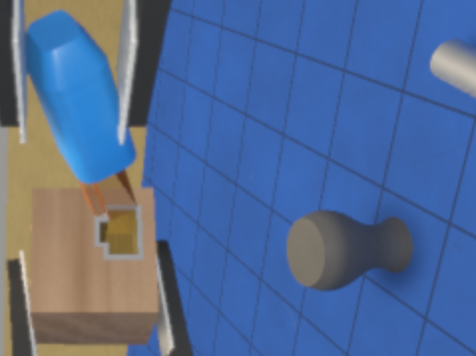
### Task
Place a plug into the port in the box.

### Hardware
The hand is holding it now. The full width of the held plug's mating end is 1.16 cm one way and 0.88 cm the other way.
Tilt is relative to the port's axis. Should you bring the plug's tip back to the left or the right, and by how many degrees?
The left, 19.0°

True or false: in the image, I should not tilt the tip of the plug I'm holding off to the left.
False

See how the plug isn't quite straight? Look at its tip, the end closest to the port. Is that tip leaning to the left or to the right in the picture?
Right

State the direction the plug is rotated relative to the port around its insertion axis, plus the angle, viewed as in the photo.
counterclockwise, 24.6°

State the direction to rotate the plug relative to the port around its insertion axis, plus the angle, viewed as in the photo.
clockwise, 24.6°

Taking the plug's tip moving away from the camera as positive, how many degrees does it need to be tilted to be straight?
15.0°

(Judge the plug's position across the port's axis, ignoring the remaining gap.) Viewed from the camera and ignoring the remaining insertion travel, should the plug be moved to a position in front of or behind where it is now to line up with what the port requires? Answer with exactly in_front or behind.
behind

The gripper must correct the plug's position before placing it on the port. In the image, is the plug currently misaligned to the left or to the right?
To the left
